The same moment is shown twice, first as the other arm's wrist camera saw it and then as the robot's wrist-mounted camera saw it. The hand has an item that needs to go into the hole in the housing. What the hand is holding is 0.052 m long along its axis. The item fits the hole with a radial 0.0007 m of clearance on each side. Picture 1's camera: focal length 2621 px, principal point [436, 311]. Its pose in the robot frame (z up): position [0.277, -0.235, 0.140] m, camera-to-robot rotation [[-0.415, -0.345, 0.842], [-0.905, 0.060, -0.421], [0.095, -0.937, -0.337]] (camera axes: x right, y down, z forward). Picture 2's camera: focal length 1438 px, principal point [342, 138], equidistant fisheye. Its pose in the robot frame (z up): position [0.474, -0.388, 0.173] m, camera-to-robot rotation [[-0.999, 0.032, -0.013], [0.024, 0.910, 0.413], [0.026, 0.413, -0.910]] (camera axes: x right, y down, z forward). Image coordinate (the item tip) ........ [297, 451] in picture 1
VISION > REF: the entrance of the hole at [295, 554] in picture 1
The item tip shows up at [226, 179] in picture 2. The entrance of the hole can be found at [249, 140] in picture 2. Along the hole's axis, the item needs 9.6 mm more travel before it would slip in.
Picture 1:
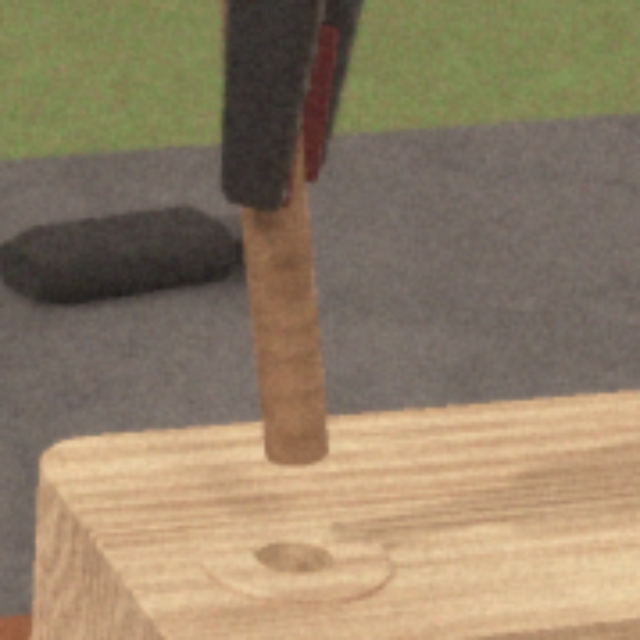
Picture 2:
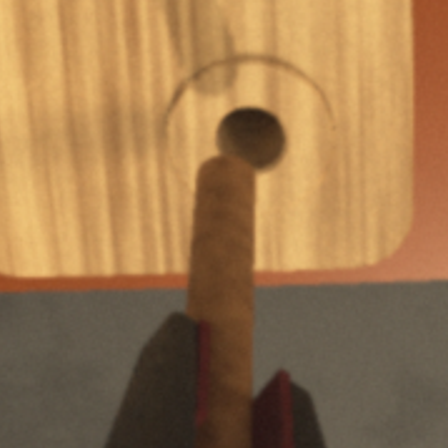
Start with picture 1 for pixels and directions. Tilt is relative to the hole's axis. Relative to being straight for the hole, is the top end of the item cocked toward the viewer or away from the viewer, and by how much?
Toward the viewer, 4°
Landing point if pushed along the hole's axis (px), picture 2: [230, 139]
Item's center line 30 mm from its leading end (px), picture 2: [216, 392]
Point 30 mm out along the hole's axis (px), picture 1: [321, 253]
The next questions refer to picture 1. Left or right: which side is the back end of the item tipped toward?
Left
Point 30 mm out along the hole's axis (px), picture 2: [238, 283]
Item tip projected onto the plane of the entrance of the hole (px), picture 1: [289, 544]
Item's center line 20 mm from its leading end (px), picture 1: [278, 255]
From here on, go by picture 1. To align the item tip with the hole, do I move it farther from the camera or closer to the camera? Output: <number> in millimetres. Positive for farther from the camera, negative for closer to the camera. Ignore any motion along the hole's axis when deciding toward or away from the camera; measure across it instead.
-1.9
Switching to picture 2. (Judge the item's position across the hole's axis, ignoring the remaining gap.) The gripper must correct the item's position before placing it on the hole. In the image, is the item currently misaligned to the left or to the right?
To the left
